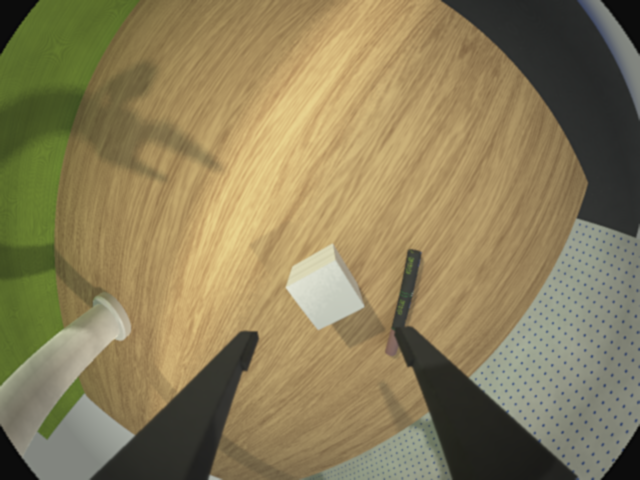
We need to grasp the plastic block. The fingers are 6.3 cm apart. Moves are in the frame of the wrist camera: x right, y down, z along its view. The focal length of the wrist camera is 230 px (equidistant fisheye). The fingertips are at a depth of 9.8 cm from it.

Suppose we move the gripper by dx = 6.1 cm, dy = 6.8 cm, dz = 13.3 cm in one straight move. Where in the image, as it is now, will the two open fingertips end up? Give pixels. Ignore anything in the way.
(349, 342) and (404, 337)

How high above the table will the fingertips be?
3.5 cm

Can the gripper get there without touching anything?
Yes

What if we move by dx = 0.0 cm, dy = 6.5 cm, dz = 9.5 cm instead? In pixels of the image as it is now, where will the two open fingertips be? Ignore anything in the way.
(289, 356) and (357, 355)

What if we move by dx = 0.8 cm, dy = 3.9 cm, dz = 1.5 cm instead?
(284, 384) and (393, 379)

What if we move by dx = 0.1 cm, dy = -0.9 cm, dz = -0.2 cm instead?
(259, 318) and (398, 314)

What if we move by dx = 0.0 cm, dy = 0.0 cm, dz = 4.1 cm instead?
(274, 309) and (374, 306)
